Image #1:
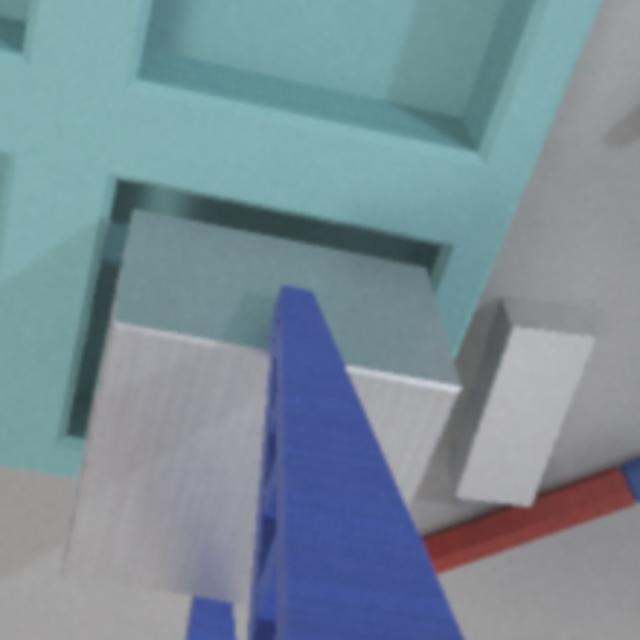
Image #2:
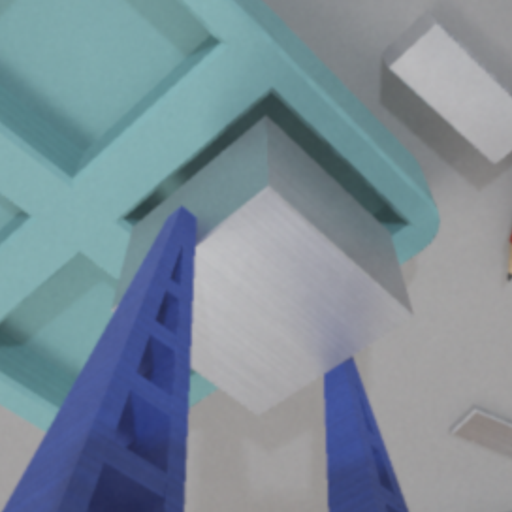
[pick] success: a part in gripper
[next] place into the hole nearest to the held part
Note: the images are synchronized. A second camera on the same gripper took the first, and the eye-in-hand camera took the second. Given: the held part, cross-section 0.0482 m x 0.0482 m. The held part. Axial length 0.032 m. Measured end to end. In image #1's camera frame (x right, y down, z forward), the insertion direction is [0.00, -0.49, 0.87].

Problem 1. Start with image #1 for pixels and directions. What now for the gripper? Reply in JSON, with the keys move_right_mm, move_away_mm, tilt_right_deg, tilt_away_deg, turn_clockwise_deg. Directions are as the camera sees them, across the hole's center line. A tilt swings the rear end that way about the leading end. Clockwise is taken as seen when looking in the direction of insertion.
{"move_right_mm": -0.5, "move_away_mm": 1.8, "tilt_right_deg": 0, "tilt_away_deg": 0, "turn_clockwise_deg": 0}

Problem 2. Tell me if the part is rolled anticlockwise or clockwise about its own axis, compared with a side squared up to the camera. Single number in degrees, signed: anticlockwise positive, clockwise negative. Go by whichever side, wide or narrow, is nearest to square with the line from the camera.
-14
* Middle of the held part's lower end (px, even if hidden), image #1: (247, 355)
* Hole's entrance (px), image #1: (243, 350)
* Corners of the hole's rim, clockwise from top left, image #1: (115, 182), (443, 250), (351, 491), (64, 441)
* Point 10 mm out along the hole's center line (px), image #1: (244, 386)
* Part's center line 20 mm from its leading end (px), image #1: (248, 433)
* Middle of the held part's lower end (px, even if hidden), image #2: (261, 229)
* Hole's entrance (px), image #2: (266, 224)
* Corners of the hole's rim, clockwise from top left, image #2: (121, 221), (271, 94), (409, 227), (261, 330)
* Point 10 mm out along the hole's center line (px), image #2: (266, 247)
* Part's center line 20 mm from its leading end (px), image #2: (262, 279)
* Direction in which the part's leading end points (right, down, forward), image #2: [0.00, -0.49, 0.87]
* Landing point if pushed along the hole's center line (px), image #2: (261, 220)
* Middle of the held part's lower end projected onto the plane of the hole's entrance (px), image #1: (246, 342)
